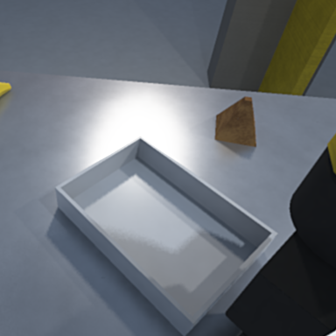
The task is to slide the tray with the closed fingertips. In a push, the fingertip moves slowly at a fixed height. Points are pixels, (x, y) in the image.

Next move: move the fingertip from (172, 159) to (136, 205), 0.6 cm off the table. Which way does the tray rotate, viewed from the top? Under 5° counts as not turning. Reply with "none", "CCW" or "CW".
CCW
